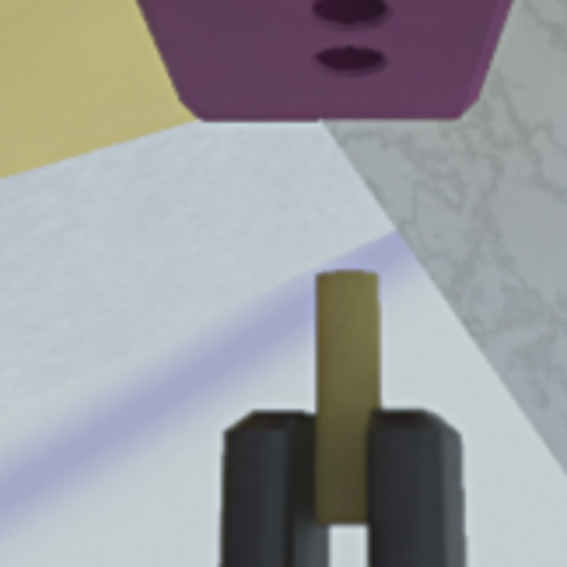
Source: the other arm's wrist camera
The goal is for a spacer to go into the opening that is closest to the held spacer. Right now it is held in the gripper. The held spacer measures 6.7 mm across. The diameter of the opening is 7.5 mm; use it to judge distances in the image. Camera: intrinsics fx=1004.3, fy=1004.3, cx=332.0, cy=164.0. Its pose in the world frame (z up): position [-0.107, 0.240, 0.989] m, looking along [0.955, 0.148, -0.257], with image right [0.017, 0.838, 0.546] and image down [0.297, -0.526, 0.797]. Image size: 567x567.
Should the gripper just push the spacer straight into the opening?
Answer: Yes. It's lined up and straight, so slide it straight in.

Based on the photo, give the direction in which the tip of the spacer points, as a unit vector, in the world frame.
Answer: [0.00, 0.54, -0.84]
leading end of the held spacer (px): (347, 275)
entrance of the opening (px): (348, 62)
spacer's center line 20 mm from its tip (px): (349, 478)
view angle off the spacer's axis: 79°
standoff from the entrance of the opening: 23.9 mm
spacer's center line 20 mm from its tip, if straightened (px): (349, 478)
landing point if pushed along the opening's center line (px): (346, 62)
